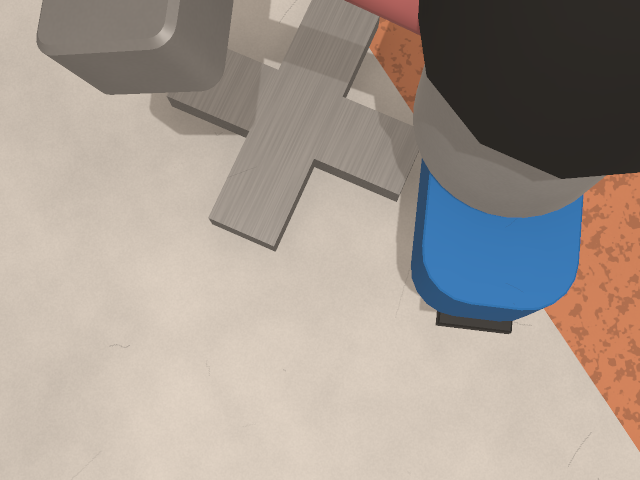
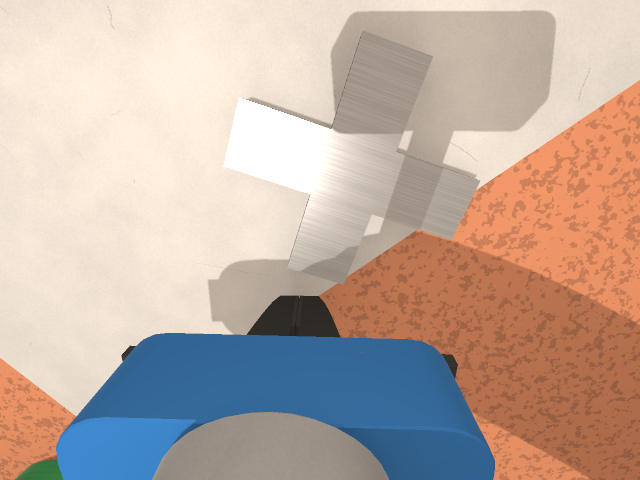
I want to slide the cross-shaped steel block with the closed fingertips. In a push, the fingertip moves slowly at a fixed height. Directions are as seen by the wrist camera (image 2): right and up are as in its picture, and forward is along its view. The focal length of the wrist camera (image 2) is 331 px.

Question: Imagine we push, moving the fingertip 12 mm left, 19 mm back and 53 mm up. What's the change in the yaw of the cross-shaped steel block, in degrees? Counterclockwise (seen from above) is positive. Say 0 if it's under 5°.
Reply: -31
